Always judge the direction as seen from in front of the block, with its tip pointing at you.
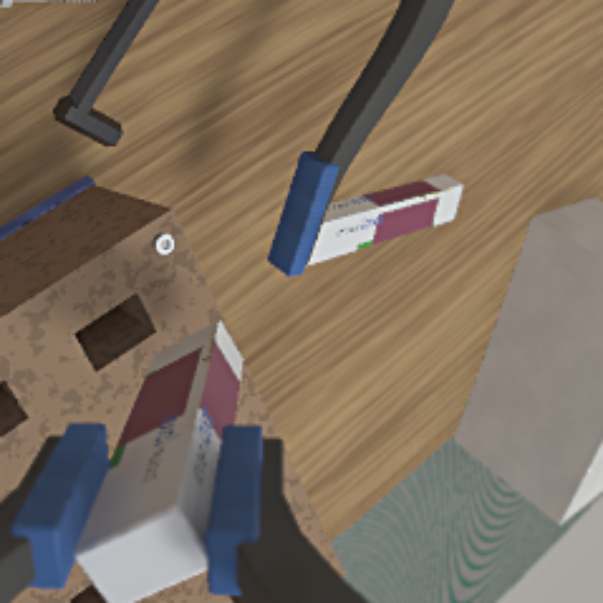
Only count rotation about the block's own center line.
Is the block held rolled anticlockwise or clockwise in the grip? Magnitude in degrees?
29° clockwise
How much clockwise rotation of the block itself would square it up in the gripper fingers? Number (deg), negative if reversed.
-29
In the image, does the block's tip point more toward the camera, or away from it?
Away
